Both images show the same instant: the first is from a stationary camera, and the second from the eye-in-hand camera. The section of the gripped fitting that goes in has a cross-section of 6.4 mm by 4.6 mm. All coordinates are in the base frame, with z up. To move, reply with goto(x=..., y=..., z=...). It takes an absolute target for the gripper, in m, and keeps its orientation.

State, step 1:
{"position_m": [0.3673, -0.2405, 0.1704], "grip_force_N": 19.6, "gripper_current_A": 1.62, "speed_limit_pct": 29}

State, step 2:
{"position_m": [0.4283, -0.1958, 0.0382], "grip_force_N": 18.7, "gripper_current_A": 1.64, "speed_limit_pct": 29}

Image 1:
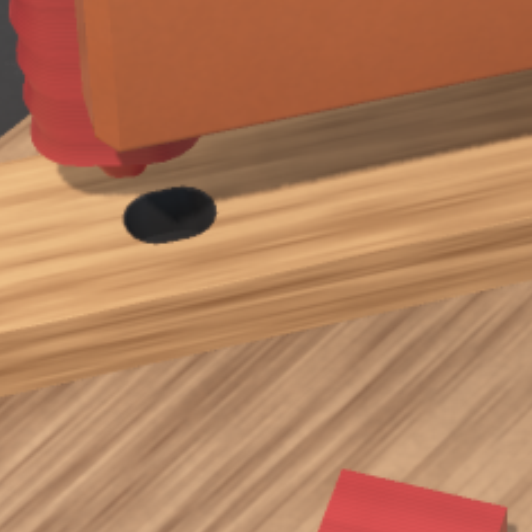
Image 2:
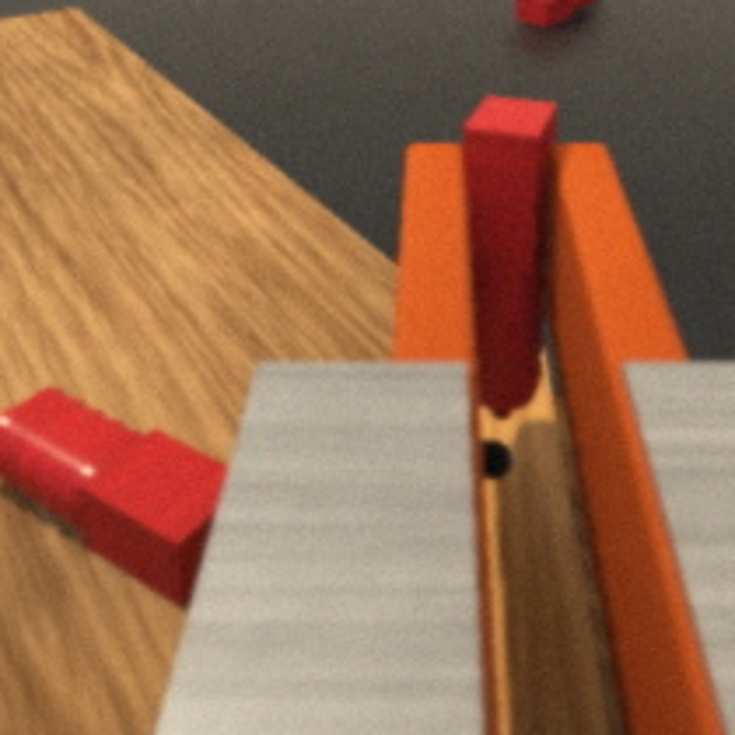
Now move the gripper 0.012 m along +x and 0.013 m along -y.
goto(x=0.4403, y=-0.2088, z=0.0382)
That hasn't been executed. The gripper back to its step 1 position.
goto(x=0.3673, y=-0.2405, z=0.1704)
